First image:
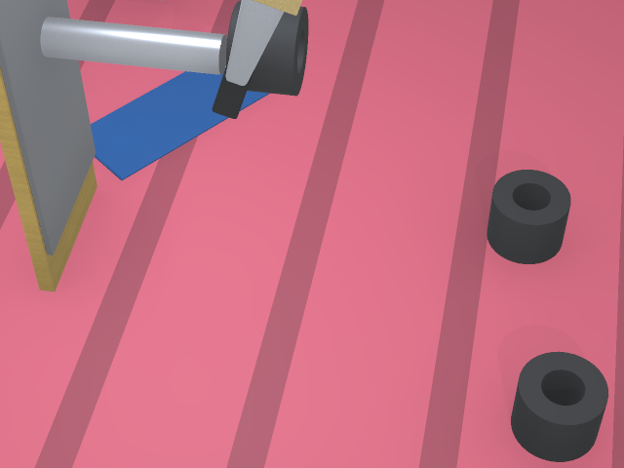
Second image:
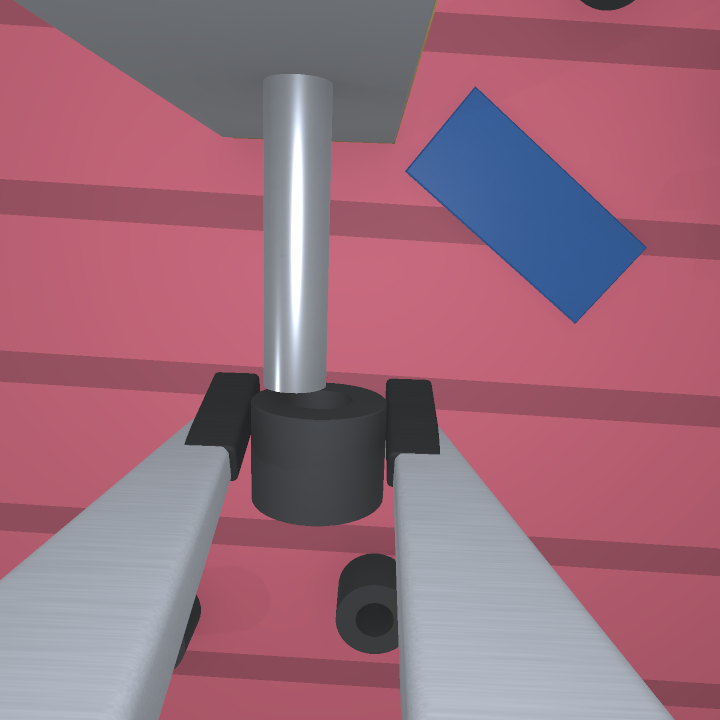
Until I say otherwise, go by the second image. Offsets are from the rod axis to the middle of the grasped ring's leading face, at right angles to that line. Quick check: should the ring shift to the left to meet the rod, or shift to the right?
It should shift to the left.
